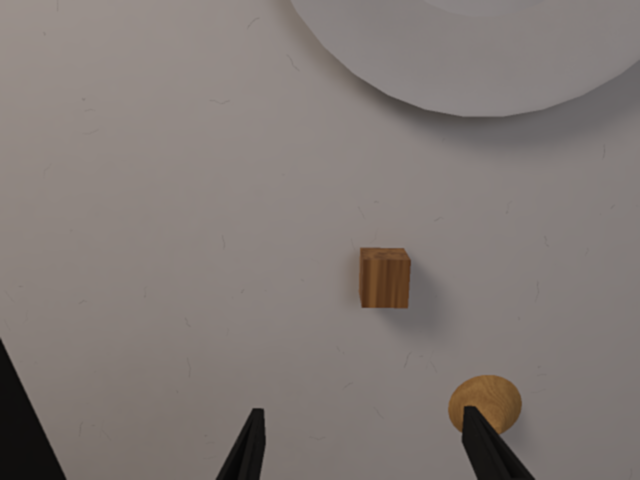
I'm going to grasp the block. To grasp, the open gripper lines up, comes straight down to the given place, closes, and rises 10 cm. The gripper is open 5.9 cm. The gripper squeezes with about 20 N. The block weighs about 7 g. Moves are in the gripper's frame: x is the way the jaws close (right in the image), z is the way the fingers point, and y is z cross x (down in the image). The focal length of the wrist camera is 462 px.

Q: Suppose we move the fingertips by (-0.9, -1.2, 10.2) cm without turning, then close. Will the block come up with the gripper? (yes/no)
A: no

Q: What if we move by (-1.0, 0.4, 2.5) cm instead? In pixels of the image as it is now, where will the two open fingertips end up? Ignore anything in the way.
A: (246, 391) and (413, 389)

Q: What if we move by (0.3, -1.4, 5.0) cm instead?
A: (286, 312) and (435, 310)

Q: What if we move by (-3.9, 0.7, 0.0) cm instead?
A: (138, 447) and (330, 445)
